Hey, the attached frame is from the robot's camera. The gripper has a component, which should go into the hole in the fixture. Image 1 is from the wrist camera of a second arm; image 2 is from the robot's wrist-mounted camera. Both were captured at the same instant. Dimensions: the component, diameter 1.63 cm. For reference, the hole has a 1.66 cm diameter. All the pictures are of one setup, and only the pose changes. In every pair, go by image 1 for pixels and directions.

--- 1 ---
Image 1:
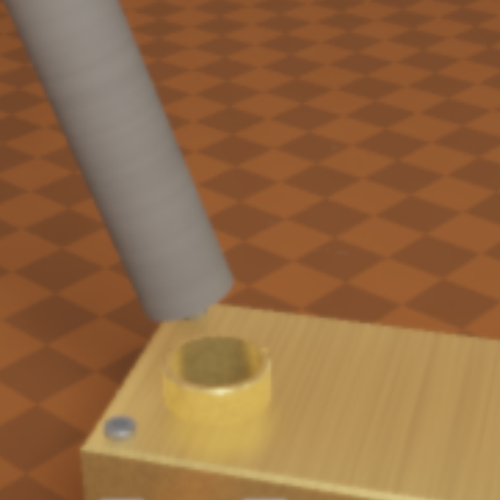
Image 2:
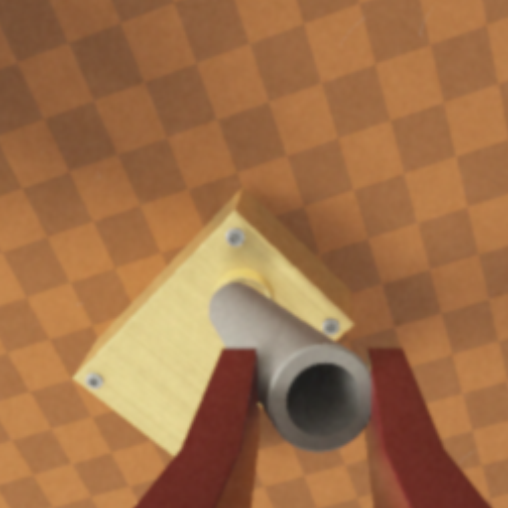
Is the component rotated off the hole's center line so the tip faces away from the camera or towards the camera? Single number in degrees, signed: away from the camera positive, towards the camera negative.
-4
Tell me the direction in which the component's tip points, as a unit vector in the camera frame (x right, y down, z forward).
[0.36, 0.84, 0.41]
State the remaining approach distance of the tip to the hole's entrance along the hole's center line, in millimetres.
15.0 mm

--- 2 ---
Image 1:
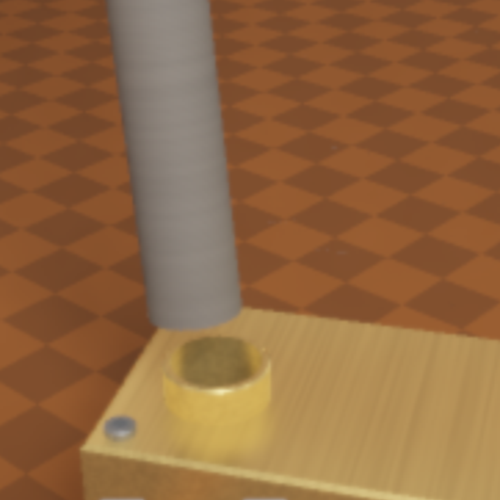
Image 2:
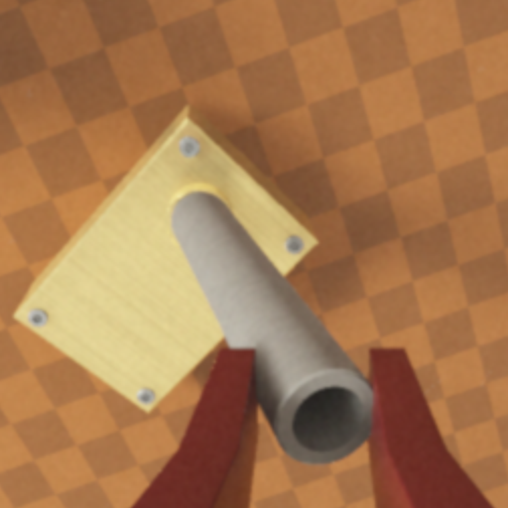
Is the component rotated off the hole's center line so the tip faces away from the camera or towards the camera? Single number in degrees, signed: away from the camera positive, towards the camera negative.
-9
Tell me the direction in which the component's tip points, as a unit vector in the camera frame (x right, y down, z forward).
[0.11, 0.93, 0.36]
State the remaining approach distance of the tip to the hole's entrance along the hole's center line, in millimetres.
11.0 mm
